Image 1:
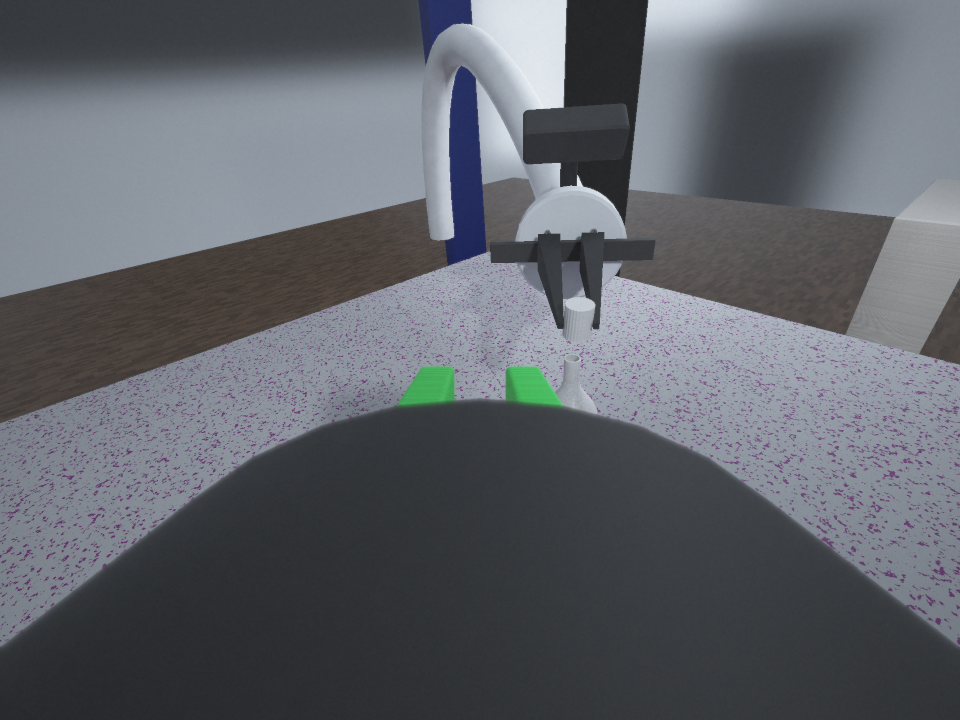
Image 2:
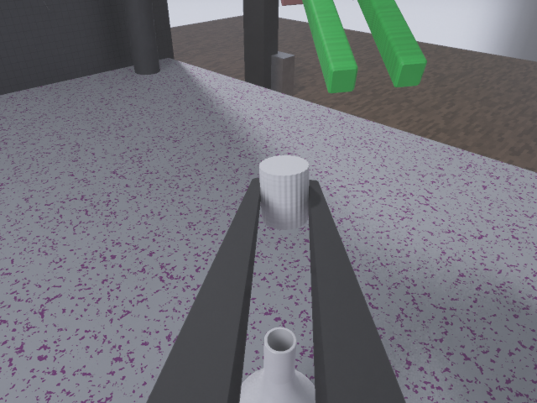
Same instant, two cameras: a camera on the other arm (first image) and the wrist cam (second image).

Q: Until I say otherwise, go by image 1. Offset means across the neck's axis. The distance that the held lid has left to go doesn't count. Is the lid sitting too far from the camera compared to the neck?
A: No

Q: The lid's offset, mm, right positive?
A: 1.6 mm

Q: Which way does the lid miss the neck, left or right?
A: right

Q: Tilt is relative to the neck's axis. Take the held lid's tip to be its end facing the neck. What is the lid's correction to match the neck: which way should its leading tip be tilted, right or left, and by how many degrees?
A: Right, 2.9 degrees

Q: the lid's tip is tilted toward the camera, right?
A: no

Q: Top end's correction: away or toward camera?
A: away
